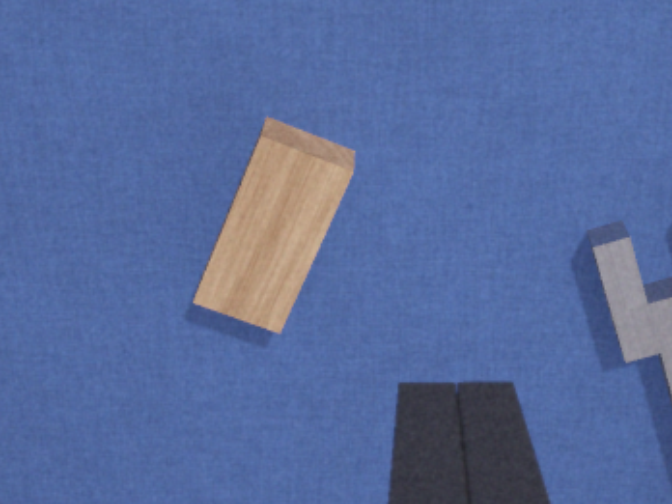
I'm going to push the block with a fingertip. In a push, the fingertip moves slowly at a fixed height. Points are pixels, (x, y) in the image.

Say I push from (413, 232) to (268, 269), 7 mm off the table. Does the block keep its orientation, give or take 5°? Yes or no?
No
